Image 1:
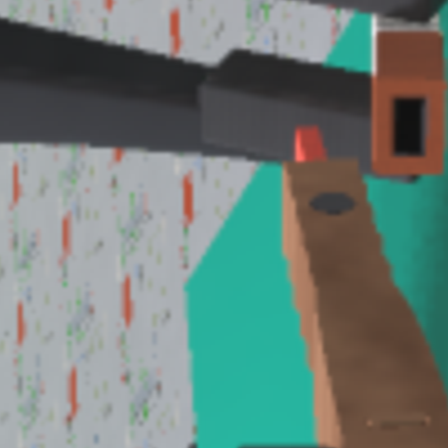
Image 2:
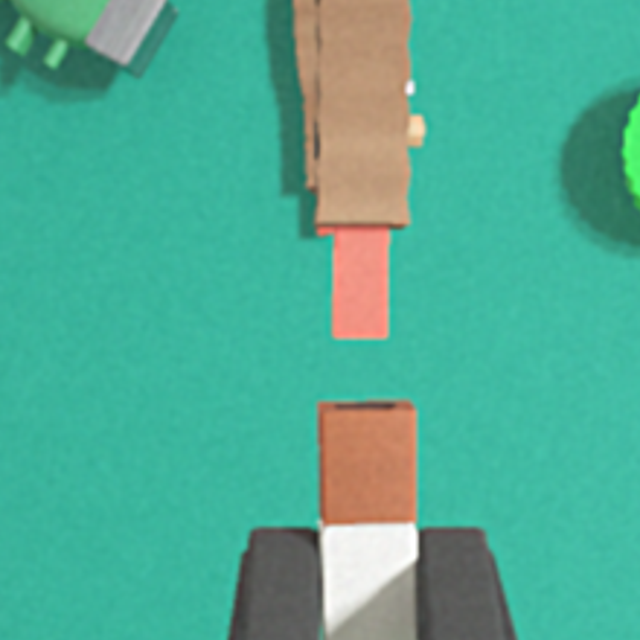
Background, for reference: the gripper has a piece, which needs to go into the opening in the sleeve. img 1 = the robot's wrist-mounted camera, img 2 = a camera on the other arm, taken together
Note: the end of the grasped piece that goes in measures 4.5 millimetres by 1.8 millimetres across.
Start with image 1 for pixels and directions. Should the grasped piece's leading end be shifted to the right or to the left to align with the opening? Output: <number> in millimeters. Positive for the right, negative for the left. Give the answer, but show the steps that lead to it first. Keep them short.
Tip at (306, 150), opening at (409, 127)
Gap along the axis ≈ 7.5 mm
Pushed straight in, it lands at (307, 113)
Its miss has a component of 101.9 px to the left
Scale that way ≈ 11.77 px/mm
Offset = 101.9 / 11.77 = 8.7 mm
Answer: +8.7

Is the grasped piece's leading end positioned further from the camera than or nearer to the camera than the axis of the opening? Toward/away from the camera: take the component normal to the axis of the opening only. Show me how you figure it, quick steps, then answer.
Image 1: tip at (306, 150), opening at (409, 127)
Image 2: tip at (360, 337), opening at (365, 405)
Let g be the gap along the axis, d the offset away from image 1's camera, and s the offset to the right in image 1
s ≈ -8.7 mm
In image 1 it looks 1.5 mm out along the axis: 0.41 g + 0.91 d + 0.05 s = 1.5
In image 2 it looks 6.0 mm out along the axis: 0.99 g + 0.02 d + 0.16 s = 6.0
Solving: g = 7.5 mm, d = -1.2 mm
Answer: Nearer

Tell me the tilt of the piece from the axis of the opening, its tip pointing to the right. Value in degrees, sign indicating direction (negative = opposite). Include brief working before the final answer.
Tip at (306, 150)
30 mm back along its center line: (354, 335)
If it were straight, that would be at (298, 326)
The difference has a component of 56.0 px to the right
At about 14.05 px/mm, that's 56.0 / 14.05 = 4.0 mm
Its tail end leans asin(4.0 / 30) = 8° that way, so its tip points to the left
Answer: -8

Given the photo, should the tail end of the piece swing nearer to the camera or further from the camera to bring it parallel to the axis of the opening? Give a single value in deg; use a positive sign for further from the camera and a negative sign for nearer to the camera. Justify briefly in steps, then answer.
Tip at (306, 150)
30 mm back along its center line: (354, 335)
If it were straight, that would be at (298, 326)
The difference has a component of 11.2 px further from the camera
At about 12.31 px/mm, that's 11.2 / 12.31 = 0.9 mm
Its tail end leans asin(0.9 / 30) = 2° that way, so its tip points nearer to the camera
Answer: -2

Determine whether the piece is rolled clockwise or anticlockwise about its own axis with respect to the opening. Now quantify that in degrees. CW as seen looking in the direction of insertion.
0 degrees
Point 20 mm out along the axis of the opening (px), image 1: (414, 232)
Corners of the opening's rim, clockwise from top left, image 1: (395, 99), (424, 99), (423, 154), (394, 154)
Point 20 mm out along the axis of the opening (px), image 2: (363, 189)
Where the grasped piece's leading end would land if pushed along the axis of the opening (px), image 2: (361, 422)

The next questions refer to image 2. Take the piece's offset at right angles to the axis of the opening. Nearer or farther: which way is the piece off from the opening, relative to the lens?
Nearer
